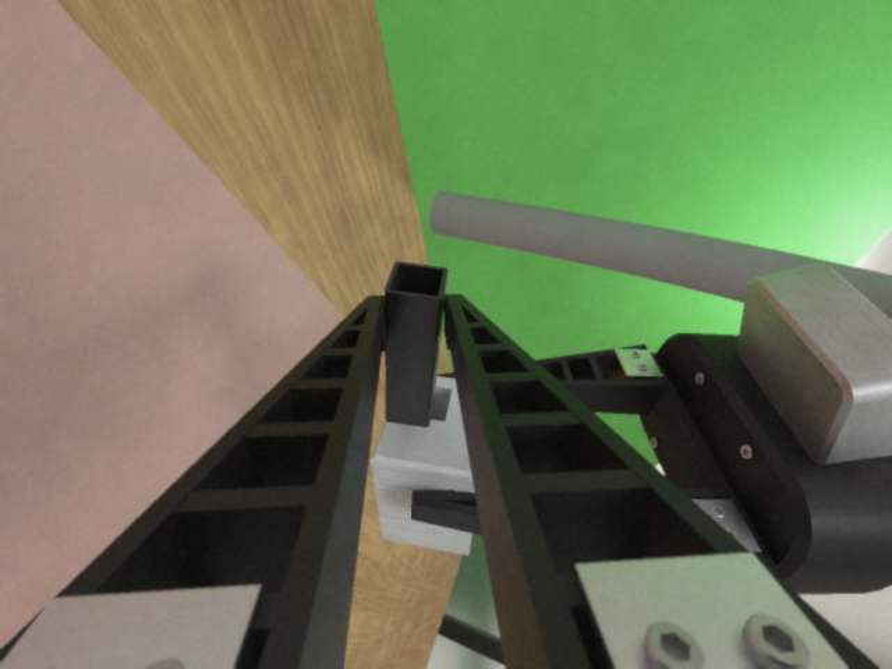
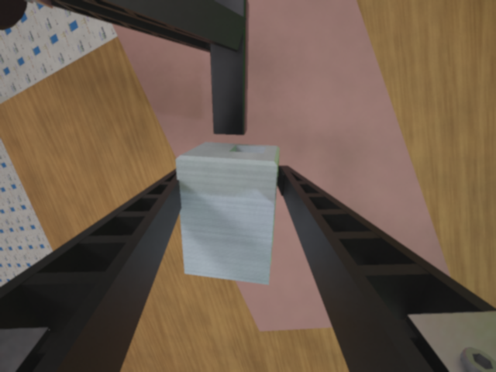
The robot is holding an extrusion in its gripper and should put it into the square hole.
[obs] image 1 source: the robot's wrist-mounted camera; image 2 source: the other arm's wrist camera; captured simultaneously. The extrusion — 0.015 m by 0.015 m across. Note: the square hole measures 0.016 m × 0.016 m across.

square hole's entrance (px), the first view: [427, 401]
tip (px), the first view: [410, 407]
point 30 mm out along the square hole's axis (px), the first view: [427, 342]
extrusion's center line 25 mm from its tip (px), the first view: [413, 356]
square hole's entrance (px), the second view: [248, 149]
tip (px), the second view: [231, 131]
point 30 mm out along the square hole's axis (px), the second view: [250, 82]
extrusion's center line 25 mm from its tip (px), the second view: [230, 76]
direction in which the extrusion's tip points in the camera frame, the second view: [-0.02, 0.91, 0.40]
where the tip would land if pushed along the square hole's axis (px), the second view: [230, 146]
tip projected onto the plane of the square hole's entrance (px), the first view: [411, 420]
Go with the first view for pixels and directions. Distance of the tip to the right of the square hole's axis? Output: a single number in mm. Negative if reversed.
-6.2
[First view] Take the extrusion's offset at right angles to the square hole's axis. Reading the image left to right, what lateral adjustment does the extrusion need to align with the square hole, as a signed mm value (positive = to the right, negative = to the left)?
+6.2 mm
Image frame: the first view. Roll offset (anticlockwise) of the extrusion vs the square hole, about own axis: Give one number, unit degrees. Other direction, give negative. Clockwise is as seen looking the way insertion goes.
4
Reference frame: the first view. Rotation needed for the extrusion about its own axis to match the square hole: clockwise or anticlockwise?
clockwise
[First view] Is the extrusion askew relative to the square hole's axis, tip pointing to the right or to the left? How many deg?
3° left
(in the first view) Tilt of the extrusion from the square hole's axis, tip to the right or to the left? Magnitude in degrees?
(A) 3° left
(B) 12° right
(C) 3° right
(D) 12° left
A
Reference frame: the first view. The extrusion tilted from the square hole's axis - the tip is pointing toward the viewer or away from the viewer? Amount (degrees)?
1° away
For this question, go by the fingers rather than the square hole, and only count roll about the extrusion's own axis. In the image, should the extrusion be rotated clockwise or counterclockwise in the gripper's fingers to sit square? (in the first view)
counterclockwise
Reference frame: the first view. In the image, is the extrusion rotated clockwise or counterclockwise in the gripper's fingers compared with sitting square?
clockwise
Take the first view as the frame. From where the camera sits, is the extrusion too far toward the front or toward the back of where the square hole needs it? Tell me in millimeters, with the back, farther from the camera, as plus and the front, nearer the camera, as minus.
-8.5 mm
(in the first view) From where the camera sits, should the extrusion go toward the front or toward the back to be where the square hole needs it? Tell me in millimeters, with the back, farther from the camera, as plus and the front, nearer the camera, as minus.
+8.5 mm
